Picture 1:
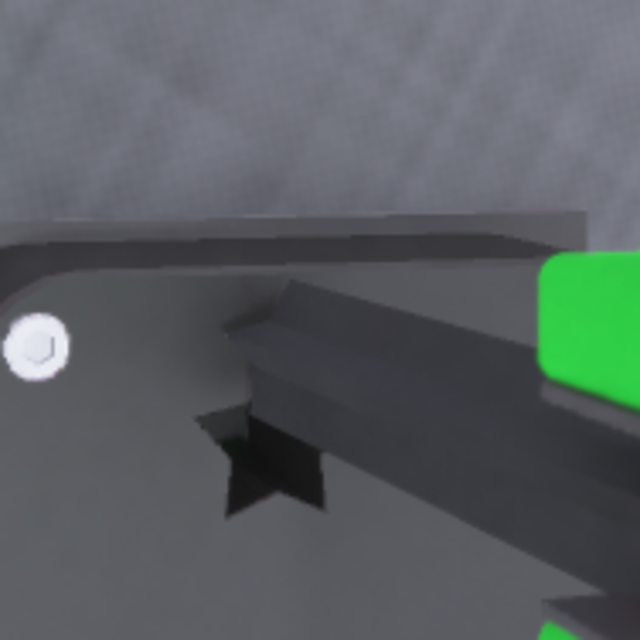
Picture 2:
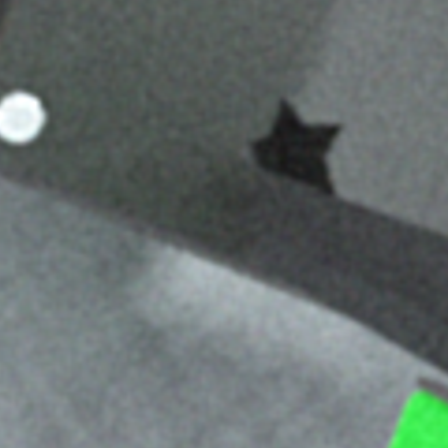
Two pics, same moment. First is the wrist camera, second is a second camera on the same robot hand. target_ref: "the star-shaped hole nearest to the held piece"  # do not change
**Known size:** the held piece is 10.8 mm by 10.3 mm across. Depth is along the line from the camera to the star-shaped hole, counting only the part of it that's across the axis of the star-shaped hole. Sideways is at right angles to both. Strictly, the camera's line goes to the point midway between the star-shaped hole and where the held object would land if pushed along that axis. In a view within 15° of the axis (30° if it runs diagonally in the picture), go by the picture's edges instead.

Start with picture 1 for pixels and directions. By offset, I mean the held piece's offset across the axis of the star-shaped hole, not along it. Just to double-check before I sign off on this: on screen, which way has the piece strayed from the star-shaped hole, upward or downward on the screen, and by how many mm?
Upward, 6.6 mm
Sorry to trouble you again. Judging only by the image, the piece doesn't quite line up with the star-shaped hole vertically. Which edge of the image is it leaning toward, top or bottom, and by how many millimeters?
Top, 6.6 mm
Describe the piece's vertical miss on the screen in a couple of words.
Too far up
